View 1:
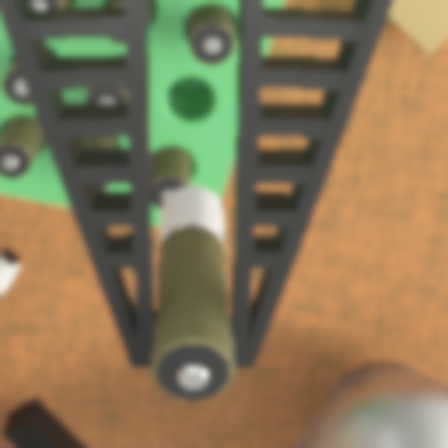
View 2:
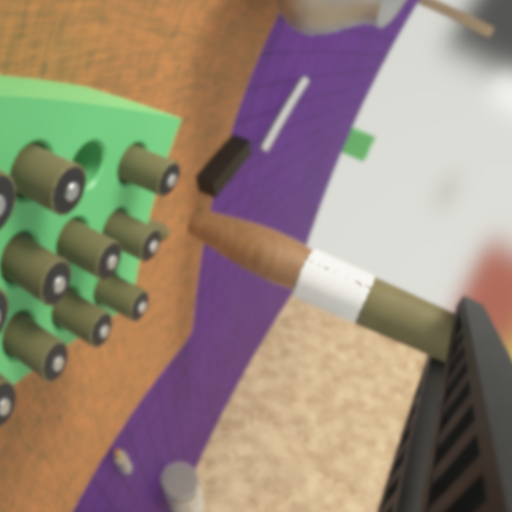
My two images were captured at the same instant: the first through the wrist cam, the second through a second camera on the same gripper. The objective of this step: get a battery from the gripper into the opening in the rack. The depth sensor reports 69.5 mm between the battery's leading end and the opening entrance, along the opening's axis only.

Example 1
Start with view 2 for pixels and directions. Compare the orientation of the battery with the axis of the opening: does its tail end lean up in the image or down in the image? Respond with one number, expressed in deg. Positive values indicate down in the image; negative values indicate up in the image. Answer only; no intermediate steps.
0
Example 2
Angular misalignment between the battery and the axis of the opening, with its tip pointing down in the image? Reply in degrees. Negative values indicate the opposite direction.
0
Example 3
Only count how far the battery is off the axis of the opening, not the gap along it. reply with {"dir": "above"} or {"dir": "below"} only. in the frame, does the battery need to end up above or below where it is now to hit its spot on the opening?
{"dir": "above"}
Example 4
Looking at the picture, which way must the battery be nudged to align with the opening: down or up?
Up
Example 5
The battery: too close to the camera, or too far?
Too close
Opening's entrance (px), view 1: [189, 100]
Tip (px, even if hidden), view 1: [191, 211]
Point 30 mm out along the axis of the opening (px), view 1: [190, 145]
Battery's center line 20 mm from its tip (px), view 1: [192, 273]
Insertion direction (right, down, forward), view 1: [0.00, -0.61, 0.79]
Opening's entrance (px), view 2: [88, 166]
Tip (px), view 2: [303, 272]
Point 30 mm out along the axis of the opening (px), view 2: [166, 200]
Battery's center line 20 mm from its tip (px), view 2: [390, 311]
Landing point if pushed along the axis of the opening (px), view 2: [77, 170]
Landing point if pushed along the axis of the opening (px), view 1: [190, 85]
